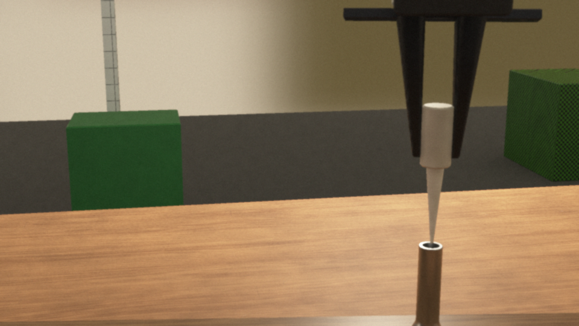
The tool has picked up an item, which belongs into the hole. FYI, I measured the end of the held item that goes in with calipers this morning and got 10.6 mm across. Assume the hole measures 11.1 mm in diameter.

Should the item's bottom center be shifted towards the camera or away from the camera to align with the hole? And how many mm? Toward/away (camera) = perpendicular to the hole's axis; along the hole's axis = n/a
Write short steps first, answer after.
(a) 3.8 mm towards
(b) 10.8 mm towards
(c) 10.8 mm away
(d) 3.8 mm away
Bottom at (431,242), hole at (430,245)
Gap along the axis ≈ 3.2 mm
Pushed straight in, it lands at (431,247)
Its miss has a component of 2.1 px towards the camera
Scale that way ≈ 0.56 px/mm
Offset = 2.1 / 0.56 = 3.8 mm
So: d
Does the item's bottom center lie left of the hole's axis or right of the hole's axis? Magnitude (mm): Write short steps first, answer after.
Bottom at (431,242), hole at (430,245)
Gap along the axis ≈ 3.2 mm
Pushed straight in, it lands at (431,247)
Its miss has a component of 0.7 px right
Scale that way ≈ 1.67 px/mm
Offset = 0.7 / 1.67 = 0.4 mm
So: Right, 0.4 mm
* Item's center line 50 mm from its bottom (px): (435,162)
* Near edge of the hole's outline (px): (430,248)
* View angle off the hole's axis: 70 degrees
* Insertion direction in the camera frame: [0.00, 0.97, 0.24]
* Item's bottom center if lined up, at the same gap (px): (431,240)
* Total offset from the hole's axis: 3.8 mm
